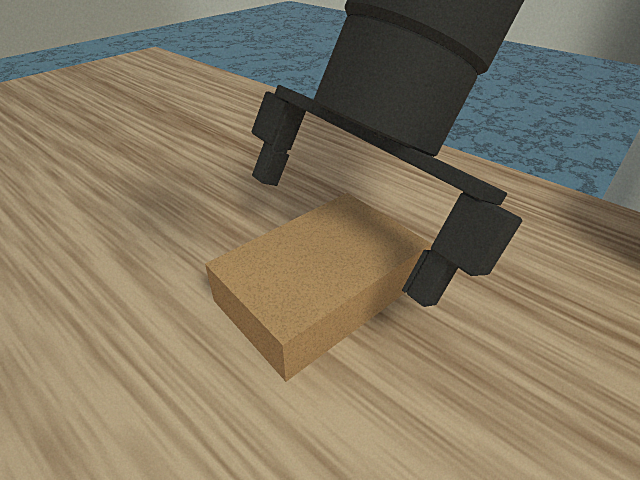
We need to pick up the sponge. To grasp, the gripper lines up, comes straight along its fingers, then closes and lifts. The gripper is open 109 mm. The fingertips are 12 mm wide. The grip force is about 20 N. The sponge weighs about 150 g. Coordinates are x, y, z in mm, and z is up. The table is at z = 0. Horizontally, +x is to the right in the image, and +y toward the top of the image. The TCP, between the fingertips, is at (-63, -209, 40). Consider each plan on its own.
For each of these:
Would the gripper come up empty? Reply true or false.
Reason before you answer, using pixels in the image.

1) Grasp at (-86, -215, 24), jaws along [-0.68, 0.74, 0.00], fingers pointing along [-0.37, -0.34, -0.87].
Open fingertips: (229, 214) and (361, 319)
Their height above the table: 24 mm
Way in: clear.
The fingers overlap it by 8 mm from their tips.
Width at the pads: 65 mm
Once gripped, the pads press on it head-on.
Weight: about 150 g
Center of mass: (321, 272)
The pads can hold that.
Answer: false

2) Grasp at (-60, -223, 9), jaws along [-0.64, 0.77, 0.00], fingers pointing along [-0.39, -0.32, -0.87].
Open fingertips: (275, 239) and (411, 356)
Their height above the table: 9 mm
Way in: clear.
The fingers overlap it by 25 mm from their tips.
Width at the pads: 65 mm
Once gripped, the pads press on it head-on.
Weight: about 150 g
Center of mass: (321, 272)
The pads can hold that.
Answer: false

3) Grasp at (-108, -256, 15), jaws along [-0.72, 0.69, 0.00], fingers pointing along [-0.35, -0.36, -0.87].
Open fingertips: (172, 275) and (318, 410)
Their height above the table: 15 mm
Way in: clear.
The fingers overlap it by 19 mm from their tips.
Width at the pads: 65 mm
Once gripped, the pads press on it head-on.
Weight: about 150 g
Center of mass: (321, 272)
The pads can hold that.
Answer: false
